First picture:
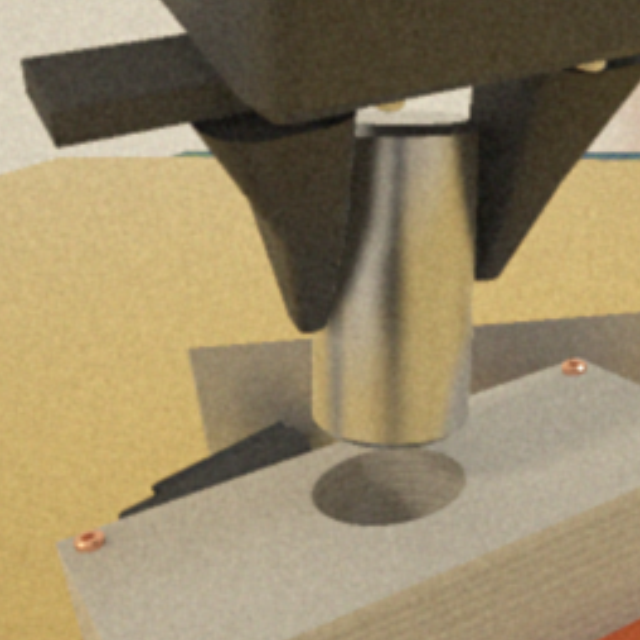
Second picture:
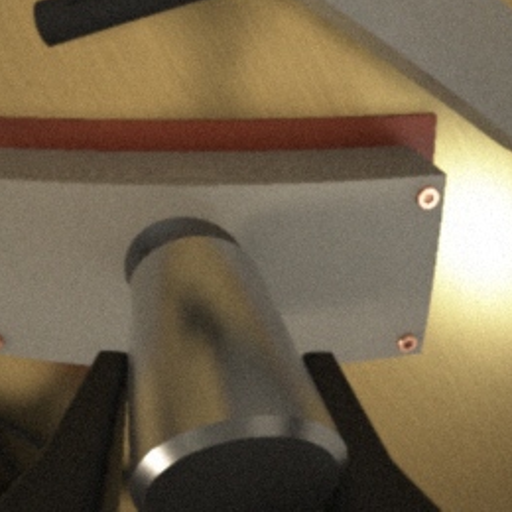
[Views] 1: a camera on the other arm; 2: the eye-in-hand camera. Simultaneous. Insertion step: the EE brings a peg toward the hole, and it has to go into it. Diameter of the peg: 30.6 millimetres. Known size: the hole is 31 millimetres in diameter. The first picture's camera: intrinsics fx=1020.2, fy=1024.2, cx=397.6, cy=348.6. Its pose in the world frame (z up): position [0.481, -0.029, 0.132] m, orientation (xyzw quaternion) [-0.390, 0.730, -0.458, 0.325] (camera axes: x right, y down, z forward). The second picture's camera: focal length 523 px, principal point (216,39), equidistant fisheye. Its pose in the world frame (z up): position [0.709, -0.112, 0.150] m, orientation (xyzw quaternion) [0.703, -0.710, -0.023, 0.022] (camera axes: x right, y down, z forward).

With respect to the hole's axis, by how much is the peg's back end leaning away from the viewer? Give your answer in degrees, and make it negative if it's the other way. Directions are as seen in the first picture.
3
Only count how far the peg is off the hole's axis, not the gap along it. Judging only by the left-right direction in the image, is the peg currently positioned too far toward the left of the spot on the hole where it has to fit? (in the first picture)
No
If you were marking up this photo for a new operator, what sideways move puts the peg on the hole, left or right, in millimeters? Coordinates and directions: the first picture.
Left, 2.1 mm
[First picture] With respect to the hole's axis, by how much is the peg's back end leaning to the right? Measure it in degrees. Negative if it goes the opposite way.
8
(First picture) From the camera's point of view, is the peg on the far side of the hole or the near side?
The far side
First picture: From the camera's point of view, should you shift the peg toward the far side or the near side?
The near side
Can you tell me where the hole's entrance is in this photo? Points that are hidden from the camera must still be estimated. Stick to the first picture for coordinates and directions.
(388,484)
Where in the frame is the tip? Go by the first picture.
(390,422)
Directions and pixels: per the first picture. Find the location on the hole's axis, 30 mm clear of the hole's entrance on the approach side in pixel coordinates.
(369,344)
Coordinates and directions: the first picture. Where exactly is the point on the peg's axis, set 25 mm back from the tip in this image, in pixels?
(392,299)
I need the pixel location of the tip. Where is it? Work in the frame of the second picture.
(195,291)
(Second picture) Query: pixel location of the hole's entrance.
(185,272)
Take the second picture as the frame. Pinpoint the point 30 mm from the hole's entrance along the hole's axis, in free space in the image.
(177,341)
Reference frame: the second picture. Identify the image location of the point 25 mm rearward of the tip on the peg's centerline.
(210,357)
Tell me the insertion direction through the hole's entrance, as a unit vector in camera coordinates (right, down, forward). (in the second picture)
[0.00, -0.06, 1.00]
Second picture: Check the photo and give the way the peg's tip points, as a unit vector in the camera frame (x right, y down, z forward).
[-0.14, -0.07, 0.99]
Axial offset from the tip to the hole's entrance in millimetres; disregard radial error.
12.1 mm
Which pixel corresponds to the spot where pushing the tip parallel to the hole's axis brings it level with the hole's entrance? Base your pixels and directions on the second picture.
(197,266)
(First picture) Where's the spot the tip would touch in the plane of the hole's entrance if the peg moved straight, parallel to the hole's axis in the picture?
(397,476)
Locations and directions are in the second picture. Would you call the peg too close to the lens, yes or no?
Yes
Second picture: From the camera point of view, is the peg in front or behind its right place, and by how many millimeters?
In front, 1.9 mm
